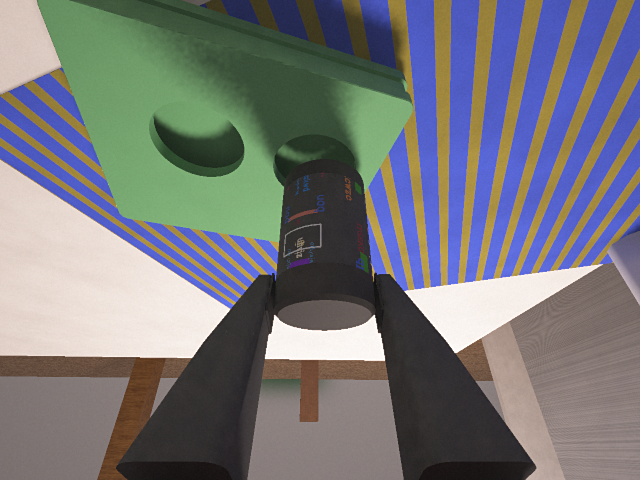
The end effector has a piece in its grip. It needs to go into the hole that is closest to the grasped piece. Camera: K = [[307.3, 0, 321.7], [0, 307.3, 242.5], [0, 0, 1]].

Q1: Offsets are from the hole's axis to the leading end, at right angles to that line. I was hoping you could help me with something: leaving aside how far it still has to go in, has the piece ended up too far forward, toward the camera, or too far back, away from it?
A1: back
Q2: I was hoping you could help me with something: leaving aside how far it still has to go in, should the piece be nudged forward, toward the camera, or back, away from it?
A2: forward
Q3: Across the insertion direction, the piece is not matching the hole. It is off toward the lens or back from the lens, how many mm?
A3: Back from the lens, 6 mm.
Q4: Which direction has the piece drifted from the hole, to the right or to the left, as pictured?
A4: It has drifted to the right.
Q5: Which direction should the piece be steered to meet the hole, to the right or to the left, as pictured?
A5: It should be steered to the left.
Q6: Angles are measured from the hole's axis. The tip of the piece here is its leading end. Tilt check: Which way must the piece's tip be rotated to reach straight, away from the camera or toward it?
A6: The tip must be rotated 2° away from the camera.
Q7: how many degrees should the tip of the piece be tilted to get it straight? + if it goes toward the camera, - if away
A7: -2°
